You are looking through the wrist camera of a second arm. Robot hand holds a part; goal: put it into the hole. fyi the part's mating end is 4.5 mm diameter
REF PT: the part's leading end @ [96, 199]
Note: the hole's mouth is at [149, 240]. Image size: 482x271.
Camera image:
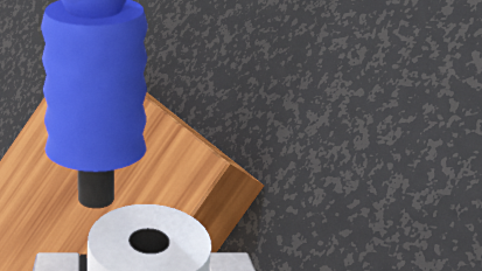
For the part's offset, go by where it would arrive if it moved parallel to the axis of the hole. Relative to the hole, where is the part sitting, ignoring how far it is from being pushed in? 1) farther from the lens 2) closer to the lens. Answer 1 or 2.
1
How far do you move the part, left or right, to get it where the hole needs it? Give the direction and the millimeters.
6.6 mm right
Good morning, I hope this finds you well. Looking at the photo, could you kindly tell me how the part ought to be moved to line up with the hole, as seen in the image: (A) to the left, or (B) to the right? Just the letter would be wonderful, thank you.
B
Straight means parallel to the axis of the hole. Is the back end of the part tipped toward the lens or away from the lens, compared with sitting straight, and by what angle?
Away from the lens, 7°
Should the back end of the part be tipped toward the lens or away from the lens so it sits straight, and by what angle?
Toward the lens, 7°
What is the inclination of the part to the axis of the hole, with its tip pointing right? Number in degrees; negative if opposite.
+1
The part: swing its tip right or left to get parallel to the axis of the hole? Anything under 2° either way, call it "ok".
ok
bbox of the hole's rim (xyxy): [128, 228, 170, 254]
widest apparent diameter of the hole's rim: 42 px
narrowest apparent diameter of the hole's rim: 26 px
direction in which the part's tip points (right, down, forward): [0.02, 0.93, 0.37]
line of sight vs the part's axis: 61°
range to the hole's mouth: 11.4 cm
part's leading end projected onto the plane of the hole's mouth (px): [95, 220]
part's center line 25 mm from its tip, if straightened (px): [98, 14]
